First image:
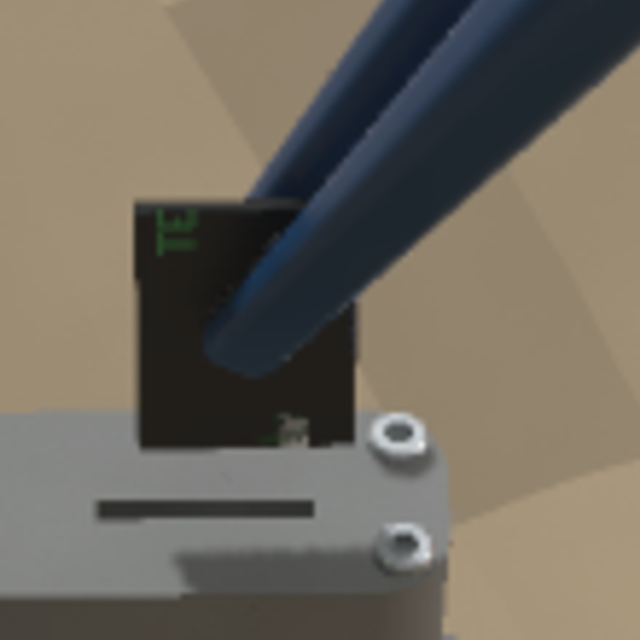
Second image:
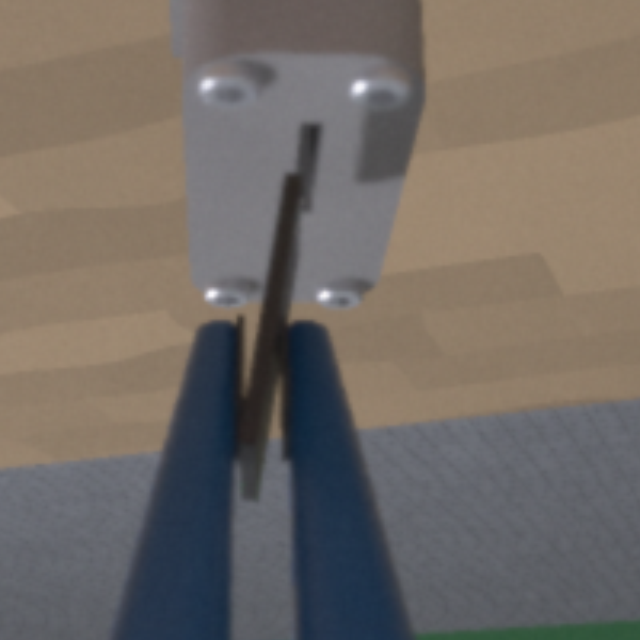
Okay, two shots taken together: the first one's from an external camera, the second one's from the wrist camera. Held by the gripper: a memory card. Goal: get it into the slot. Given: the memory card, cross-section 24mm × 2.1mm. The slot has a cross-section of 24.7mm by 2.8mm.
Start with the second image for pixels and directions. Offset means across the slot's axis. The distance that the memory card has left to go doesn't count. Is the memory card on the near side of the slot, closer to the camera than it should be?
Yes
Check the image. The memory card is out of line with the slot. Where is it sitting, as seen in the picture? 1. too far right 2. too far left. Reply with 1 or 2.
2
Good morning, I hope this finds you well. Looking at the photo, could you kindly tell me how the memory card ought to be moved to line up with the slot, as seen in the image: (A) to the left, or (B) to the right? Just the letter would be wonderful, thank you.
B
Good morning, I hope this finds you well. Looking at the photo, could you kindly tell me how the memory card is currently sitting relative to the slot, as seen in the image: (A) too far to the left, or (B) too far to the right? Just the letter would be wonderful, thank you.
A
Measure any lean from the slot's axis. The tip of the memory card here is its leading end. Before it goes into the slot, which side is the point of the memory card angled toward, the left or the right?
It's angled toward the right.
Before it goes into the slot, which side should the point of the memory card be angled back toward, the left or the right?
It should be angled back toward the left.
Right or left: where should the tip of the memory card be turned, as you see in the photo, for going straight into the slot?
left
